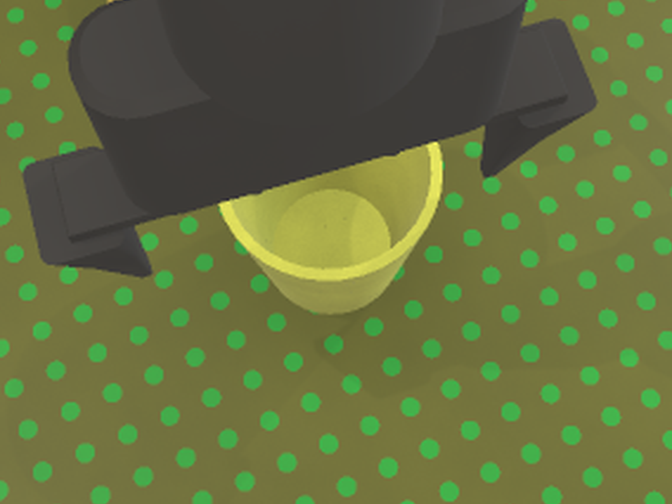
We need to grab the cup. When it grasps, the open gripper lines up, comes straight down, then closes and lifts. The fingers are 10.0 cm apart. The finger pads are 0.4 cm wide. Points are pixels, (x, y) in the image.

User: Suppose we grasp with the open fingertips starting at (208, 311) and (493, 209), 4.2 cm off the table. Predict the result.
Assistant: It's held firmly, and lifts cleanly.
